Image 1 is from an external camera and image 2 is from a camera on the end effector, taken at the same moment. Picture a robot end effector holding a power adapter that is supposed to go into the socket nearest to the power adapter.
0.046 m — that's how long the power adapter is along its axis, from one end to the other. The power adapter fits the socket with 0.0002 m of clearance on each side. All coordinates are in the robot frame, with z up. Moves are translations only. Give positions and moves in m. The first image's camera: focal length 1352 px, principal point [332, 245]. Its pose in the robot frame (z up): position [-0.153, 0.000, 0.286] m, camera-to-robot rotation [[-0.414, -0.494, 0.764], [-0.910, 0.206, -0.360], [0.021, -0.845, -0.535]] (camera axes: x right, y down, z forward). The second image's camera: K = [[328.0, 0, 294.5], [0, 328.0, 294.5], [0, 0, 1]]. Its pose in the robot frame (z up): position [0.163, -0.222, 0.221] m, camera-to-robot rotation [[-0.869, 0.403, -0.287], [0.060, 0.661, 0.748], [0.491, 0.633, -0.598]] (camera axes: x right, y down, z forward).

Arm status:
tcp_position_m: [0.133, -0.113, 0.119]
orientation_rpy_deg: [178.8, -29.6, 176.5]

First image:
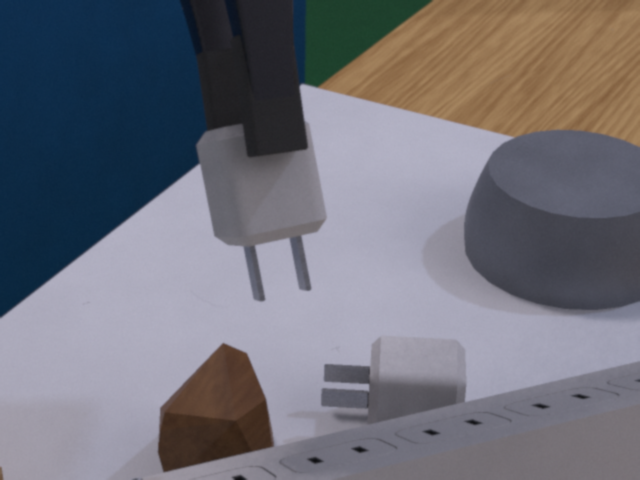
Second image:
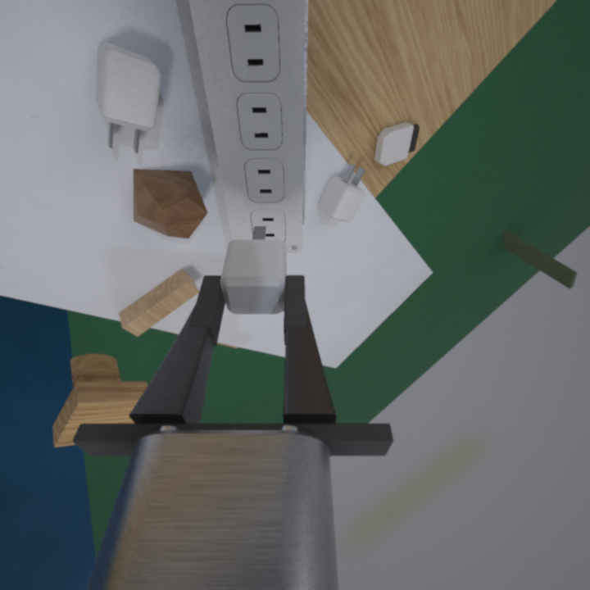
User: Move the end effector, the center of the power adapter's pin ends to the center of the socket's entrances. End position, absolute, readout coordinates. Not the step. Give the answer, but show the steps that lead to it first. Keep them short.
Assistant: Now at [0.133, -0.113, 0.119]
Move by [-0.022, -0.007, -0.039]
x: 0.133 - 0.022 = 0.111
y: -0.113 - 0.007 = -0.120
z: 0.119 - 0.039 = 0.080
Answer: [0.111, -0.120, 0.080]
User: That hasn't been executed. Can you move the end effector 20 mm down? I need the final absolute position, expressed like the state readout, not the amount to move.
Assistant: [0.133, -0.113, 0.099]
